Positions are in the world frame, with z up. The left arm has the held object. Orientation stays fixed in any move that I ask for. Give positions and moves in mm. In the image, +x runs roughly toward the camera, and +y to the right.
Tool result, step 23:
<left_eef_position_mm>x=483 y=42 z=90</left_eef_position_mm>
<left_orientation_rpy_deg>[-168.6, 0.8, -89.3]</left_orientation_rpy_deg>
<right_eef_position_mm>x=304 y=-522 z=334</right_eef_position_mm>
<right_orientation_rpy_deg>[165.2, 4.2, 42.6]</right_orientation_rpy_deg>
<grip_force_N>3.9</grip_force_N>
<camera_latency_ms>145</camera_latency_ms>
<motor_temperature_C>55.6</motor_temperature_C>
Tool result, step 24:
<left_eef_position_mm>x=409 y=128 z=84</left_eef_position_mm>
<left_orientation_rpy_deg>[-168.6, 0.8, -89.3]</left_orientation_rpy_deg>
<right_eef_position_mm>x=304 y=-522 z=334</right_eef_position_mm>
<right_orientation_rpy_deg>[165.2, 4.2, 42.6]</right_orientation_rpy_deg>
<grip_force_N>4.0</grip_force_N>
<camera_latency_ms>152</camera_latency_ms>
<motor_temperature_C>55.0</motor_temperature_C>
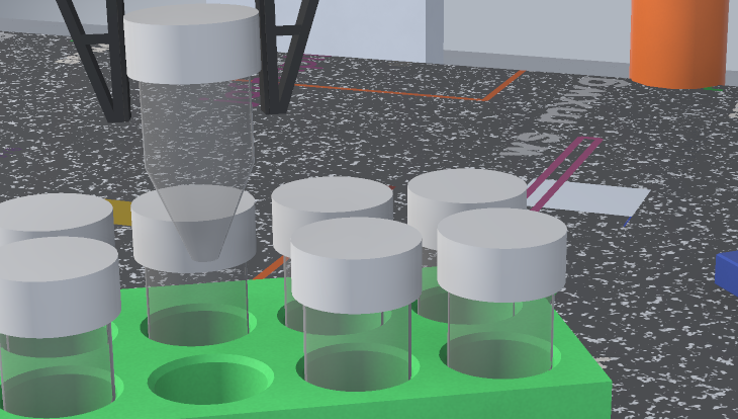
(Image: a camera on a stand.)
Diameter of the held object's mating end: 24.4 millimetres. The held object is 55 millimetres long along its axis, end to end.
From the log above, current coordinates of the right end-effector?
x=304 y=-522 z=334

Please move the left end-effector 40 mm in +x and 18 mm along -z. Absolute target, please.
x=449 y=128 z=66
